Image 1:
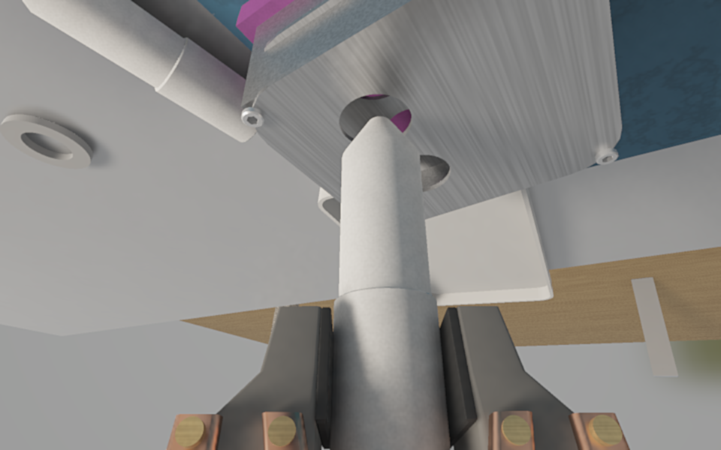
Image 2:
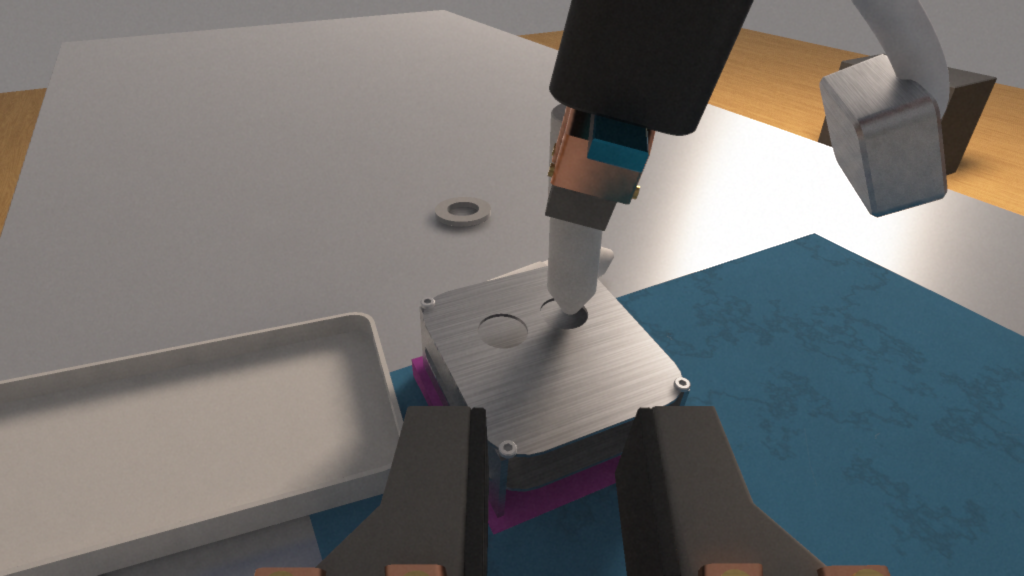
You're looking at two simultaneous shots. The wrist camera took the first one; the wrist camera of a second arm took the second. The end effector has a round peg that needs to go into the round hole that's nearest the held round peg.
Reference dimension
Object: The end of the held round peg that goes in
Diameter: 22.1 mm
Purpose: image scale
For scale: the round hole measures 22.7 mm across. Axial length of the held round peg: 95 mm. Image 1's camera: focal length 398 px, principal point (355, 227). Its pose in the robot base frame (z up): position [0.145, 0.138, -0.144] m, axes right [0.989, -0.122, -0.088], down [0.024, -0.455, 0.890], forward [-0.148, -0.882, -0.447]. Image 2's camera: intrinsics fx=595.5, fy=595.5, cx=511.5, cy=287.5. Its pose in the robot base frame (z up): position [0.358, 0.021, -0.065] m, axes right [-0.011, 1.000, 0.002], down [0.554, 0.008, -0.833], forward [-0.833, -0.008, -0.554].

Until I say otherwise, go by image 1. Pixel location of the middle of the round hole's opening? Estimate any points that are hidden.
(375, 122)
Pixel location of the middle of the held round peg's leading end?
(379, 124)
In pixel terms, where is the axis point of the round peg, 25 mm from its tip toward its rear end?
(381, 195)
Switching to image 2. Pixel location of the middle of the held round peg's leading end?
(570, 309)
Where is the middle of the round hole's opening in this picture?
(564, 312)
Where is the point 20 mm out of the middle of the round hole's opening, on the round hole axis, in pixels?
(568, 279)
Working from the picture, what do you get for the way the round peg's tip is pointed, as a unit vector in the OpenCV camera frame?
[0.01, 0.78, 0.62]
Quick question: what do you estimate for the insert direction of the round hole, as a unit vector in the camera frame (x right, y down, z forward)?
[-0.05, 0.77, 0.63]
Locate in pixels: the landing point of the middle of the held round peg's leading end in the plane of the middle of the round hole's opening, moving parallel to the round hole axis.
(569, 314)
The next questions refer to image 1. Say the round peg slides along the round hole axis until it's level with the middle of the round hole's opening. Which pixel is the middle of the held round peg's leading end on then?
(379, 116)
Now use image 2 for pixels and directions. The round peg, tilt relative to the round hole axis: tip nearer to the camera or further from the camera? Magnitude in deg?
0°
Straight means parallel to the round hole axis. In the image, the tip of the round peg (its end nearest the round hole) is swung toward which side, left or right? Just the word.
right
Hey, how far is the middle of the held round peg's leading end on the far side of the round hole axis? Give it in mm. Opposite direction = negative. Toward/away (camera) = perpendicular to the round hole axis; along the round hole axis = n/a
-0.9
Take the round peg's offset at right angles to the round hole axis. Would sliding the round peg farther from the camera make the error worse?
No
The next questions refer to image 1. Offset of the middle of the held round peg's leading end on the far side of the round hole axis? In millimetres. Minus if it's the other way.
-2.4
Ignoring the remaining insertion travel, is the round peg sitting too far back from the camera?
No.
